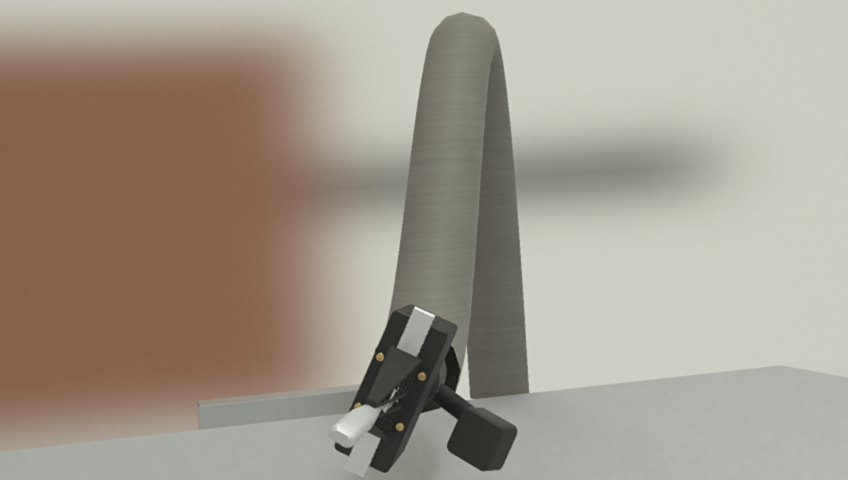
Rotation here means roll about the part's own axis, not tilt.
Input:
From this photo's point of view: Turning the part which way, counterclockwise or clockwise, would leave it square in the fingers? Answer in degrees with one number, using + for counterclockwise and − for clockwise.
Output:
+5
